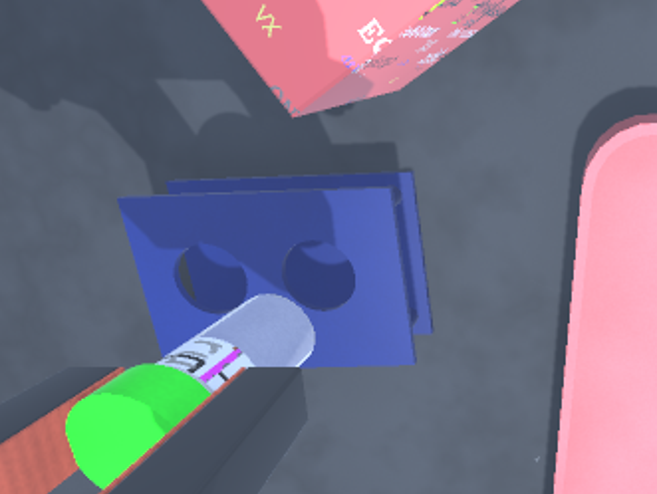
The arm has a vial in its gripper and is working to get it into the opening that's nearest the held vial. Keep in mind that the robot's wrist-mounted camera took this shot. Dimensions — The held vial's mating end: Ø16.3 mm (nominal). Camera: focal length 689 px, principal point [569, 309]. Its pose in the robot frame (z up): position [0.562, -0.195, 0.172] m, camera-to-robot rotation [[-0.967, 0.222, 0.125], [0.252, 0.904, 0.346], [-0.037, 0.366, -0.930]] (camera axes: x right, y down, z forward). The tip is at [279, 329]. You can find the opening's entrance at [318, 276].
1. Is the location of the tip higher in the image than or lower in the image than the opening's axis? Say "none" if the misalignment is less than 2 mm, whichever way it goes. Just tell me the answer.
Lower
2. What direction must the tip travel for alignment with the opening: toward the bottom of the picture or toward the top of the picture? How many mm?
Up, 4 mm
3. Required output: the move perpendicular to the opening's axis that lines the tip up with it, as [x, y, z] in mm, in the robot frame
[-0.8, -3.5, 0.0]
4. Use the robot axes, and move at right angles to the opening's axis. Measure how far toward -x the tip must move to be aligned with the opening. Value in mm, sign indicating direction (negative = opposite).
+1
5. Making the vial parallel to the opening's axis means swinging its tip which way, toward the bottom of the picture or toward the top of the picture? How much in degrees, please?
Down, 2°
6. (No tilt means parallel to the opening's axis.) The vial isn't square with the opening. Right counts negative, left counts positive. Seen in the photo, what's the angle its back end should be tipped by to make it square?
-5°
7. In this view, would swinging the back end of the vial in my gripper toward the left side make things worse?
Yes
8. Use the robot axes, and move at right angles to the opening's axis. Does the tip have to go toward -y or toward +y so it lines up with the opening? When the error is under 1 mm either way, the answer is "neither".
-y
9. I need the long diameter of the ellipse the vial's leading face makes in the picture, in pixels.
74 px
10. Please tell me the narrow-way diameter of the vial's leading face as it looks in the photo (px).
58 px
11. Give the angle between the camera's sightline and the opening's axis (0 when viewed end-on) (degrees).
29°
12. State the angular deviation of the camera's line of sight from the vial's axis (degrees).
39°
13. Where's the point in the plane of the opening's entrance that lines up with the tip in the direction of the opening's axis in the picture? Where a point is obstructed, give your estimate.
[320, 290]
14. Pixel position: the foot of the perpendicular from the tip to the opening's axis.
[275, 312]
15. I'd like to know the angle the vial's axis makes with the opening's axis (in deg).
6°
